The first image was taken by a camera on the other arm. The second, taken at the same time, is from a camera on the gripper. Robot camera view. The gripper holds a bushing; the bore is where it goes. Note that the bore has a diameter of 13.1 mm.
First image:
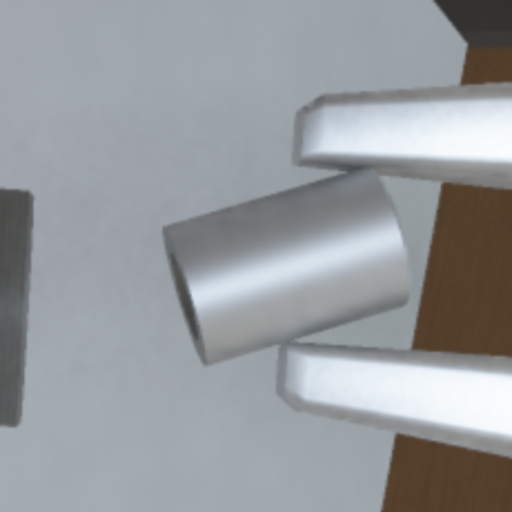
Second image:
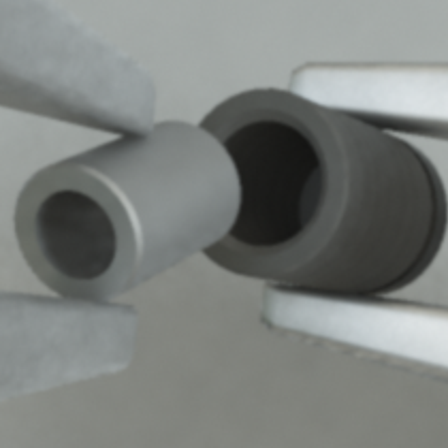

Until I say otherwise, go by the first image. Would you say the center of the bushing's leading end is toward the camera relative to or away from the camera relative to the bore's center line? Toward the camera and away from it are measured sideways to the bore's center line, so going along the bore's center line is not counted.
Away
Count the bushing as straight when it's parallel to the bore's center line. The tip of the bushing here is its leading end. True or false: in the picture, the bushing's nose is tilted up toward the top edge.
False
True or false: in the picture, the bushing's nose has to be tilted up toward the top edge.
True
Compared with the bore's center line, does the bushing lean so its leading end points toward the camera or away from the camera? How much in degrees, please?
Away, 0.3°
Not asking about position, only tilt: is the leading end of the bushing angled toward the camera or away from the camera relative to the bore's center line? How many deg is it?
Away, 0.3°
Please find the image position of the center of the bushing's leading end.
[184, 296]
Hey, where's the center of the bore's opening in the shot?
[27, 310]
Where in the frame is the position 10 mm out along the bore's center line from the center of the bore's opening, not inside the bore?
[146, 318]
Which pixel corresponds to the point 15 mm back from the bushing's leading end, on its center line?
[350, 247]
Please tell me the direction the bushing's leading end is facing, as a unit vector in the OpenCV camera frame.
[-0.95, 0.30, -0.10]
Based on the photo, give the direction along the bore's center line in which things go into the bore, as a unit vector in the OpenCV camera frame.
[-0.99, -0.06, -0.15]
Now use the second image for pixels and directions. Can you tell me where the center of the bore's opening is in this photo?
[260, 182]
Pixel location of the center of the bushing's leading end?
[181, 185]
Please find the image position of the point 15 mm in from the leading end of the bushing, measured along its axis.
[97, 225]
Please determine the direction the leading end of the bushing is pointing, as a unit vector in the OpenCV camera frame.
[0.30, -0.35, 0.89]
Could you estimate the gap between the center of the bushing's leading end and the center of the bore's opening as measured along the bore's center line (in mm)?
13.2 mm
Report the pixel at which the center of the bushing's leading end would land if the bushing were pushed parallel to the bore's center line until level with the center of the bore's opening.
[245, 201]
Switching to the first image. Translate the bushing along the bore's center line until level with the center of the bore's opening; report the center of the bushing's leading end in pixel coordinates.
[28, 285]
